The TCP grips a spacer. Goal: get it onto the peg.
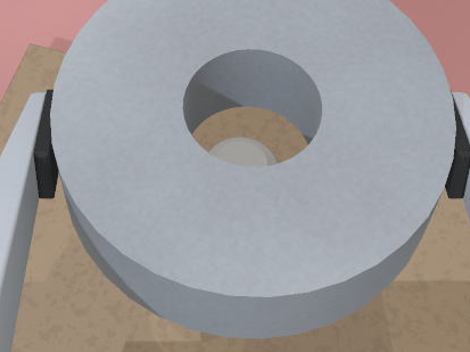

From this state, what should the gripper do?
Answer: It's lined up and straight, so guide it straight on.

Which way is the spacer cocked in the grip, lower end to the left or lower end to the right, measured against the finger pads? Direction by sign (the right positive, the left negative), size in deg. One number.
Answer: 0
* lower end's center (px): (247, 160)
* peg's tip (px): (240, 164)
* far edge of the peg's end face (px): (242, 141)
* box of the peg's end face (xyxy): [213, 141, 267, 188]
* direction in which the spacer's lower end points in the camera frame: [0.00, 0.54, 0.84]
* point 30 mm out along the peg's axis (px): (247, 43)
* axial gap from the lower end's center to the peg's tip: 1.7 mm
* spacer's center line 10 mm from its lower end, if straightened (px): (250, 124)
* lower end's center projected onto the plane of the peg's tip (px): (247, 165)
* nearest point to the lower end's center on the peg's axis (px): (241, 158)
